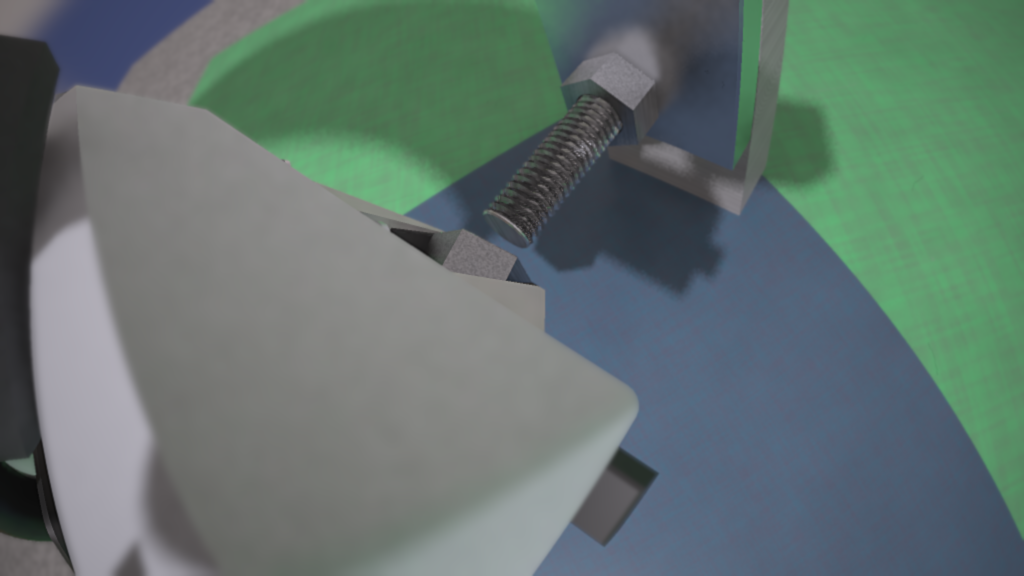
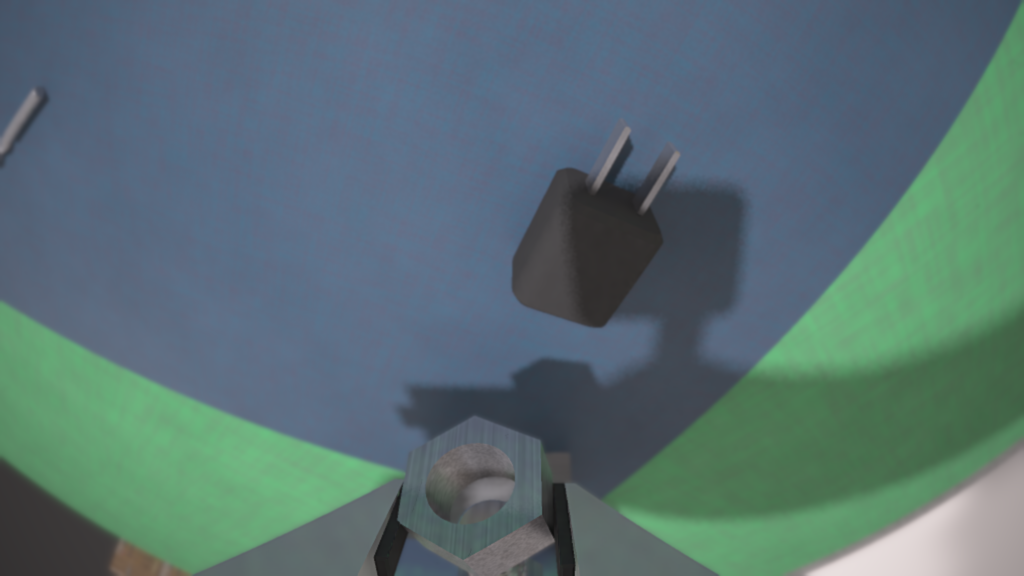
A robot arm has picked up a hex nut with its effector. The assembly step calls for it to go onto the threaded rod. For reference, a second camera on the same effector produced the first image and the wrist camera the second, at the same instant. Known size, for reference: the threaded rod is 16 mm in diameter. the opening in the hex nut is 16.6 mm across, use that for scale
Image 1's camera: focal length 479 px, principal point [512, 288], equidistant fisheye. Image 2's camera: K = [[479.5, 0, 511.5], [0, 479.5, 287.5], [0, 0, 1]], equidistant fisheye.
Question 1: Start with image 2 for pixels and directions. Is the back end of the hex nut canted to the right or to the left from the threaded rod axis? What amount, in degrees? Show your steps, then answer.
Leading end at [489, 512]
10 mm back along its center line: [475, 490]
If it were straight, that would be at [486, 490]
The difference has a component of 11.8 px to the left
At about 5.51 px/mm, that's 11.8 / 5.51 = 2.1 mm
Its back end leans asin(2.1 / 10) = 12° that way, so its leading end points to the right
Answer: left, 12 degrees
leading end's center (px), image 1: [483, 257]
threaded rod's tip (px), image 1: [504, 231]
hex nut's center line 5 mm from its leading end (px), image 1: [475, 273]
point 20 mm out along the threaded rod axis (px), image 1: [459, 289]
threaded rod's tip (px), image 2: [492, 529]
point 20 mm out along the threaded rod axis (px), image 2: [486, 488]
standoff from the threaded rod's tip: 9.2 mm
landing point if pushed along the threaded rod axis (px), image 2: [492, 529]
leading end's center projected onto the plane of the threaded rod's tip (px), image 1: [504, 231]

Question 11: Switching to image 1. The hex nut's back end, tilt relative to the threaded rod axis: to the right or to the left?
right

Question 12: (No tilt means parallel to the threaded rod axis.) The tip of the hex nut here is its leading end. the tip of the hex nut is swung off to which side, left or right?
left
